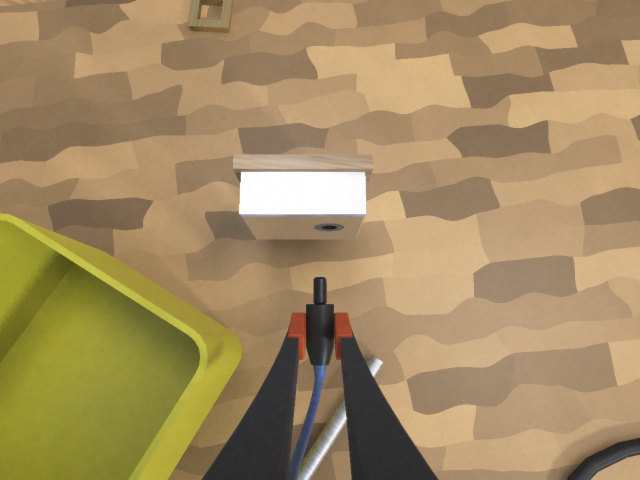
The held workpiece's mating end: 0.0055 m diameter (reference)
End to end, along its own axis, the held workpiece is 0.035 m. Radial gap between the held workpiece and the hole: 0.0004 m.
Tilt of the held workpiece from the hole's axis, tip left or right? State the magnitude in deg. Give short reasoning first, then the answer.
Tip at (320, 277)
30 mm back along its center line: (319, 352)
If it were straight, that would be at (320, 353)
The difference has a component of 0.1 px left
At about 2.52 px/mm, that's 0.1 / 2.52 = 0.0 mm
Its back end leans asin(0.0 / 30) = 0° that way
=> 0 deg
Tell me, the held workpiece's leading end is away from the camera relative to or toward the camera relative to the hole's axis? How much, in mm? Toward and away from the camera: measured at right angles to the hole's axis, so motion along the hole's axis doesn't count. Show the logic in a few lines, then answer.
Tip at (320, 277), hole at (329, 227)
Gap along the axis ≈ 19.0 mm
Pushed straight in, it lands at (320, 232)
Its miss has a component of 4.8 px away from the camera
Scale that way ≈ 0.61 px/mm
Offset = 4.8 / 0.61 = 7.9 mm
=> 7.9 mm away
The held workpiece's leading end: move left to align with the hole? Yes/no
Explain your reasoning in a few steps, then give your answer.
Tip at (320, 277), hole at (329, 227)
Gap along the axis ≈ 19.0 mm
Pushed straight in, it lands at (320, 232)
Its miss has a component of 9.1 px left
Scale that way ≈ 2.44 px/mm
Offset = 9.1 / 2.44 = 3.7 mm
=> No
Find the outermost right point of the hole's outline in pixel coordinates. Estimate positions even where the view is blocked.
(336, 227)
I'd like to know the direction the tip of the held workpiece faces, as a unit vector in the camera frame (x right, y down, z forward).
[0.00, -0.99, 0.11]
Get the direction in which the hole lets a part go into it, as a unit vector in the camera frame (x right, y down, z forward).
[0.00, -0.97, 0.23]
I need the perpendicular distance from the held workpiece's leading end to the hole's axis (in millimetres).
8.7
